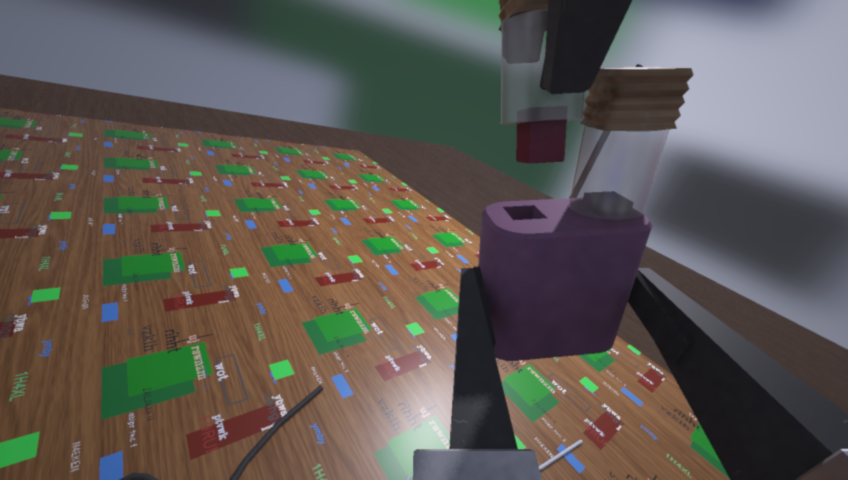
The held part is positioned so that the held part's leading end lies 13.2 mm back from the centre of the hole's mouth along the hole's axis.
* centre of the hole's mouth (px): (524, 212)
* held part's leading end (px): (539, 161)
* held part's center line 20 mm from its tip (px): (542, 74)
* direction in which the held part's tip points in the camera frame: [0.05, 0.96, 0.27]
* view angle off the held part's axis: 86°
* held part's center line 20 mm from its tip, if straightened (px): (551, 72)
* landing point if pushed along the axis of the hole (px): (532, 210)
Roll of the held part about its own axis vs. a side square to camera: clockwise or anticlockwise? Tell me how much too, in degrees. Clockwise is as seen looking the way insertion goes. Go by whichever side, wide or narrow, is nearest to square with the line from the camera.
24° anticlockwise
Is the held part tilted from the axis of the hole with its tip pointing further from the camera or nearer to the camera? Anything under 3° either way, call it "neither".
nearer
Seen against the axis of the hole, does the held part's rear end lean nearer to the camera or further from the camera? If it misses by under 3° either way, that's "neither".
further
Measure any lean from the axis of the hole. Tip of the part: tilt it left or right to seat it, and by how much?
Left by 6°
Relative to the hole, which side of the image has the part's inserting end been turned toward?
Right
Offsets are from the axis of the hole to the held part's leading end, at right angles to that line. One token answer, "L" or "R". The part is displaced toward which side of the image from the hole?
R
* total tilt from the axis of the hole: 12°
